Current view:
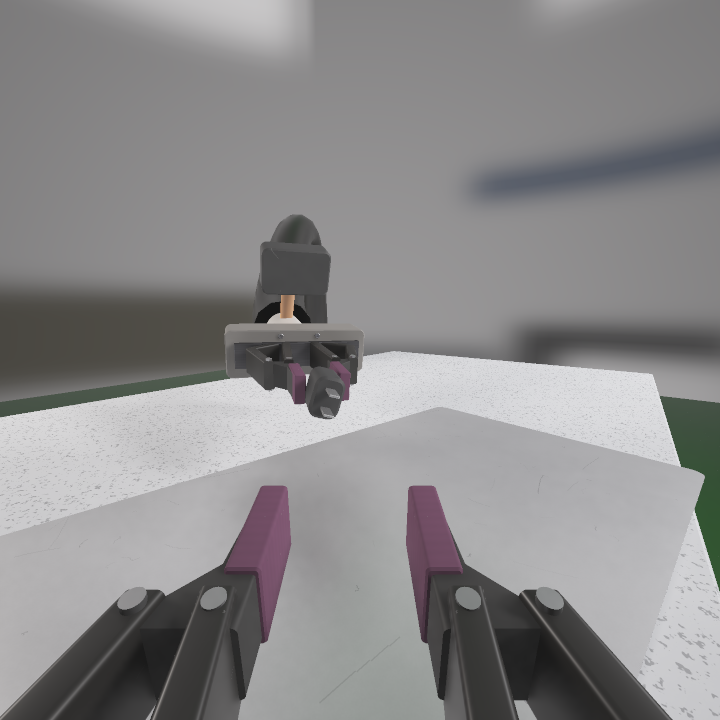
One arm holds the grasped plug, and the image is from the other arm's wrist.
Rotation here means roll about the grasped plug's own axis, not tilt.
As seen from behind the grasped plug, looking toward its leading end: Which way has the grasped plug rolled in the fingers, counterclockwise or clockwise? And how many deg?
16 degrees counterclockwise

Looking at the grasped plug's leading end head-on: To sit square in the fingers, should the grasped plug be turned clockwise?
No
